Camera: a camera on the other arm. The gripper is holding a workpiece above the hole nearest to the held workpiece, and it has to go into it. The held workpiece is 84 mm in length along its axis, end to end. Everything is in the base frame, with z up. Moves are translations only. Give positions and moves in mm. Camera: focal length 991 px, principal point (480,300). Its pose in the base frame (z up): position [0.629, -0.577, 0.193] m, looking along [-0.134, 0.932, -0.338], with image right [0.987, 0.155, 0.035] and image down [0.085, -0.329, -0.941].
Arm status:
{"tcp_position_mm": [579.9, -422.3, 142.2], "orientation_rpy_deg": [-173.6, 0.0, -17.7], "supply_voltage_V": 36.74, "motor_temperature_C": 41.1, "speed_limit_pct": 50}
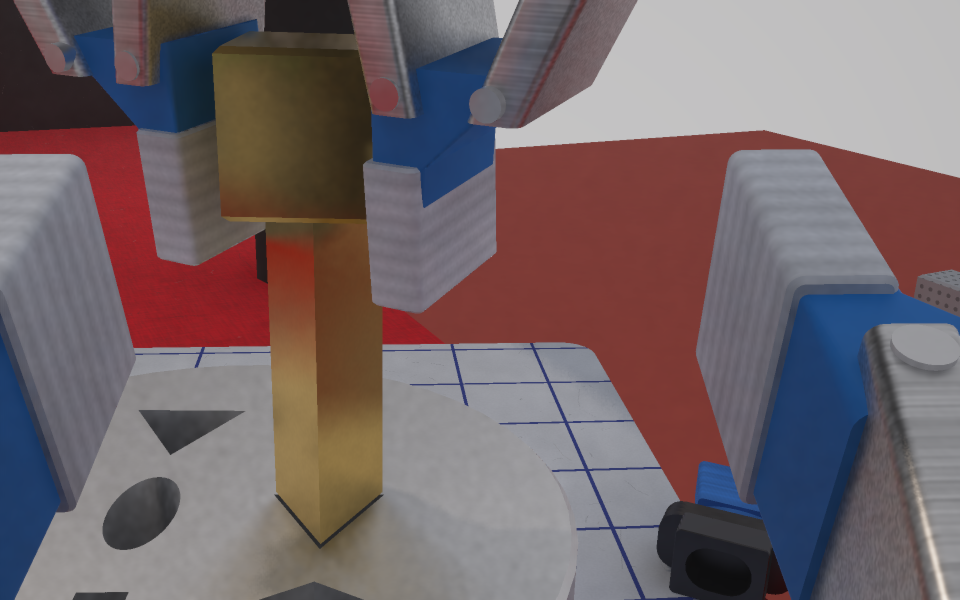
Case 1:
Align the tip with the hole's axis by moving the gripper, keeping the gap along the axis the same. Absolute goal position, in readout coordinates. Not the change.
[579.8, -422.4, 142.2]
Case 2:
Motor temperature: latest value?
41.1 C
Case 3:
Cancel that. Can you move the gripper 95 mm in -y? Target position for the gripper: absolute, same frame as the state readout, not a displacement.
[579.9, -517.3, 142.2]
